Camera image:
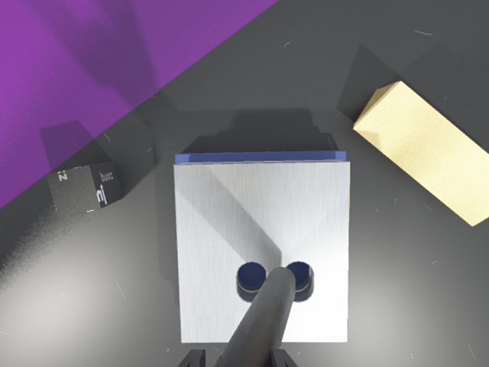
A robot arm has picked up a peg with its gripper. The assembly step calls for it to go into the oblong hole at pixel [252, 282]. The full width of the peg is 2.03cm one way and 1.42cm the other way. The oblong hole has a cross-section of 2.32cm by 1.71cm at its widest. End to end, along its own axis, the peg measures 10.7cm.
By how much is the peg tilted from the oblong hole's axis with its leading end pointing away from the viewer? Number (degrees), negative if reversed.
+6.3
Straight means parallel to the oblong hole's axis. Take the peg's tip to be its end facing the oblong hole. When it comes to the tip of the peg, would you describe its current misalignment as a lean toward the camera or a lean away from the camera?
Away
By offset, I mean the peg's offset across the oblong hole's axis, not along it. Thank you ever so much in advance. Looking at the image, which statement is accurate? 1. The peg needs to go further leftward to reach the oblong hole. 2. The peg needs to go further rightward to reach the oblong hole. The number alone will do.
1
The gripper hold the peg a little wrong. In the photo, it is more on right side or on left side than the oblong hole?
Right side
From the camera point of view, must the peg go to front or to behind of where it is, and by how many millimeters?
To behind, 2 mm
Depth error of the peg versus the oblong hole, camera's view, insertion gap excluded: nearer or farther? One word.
nearer
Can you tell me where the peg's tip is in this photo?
[281, 286]
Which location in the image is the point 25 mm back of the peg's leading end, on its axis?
[274, 302]
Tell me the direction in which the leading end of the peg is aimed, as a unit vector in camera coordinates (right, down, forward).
[0.23, -0.03, 0.97]
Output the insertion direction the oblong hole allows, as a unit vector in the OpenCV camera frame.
[0.02, -0.12, 0.99]
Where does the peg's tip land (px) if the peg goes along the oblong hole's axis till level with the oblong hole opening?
[279, 277]
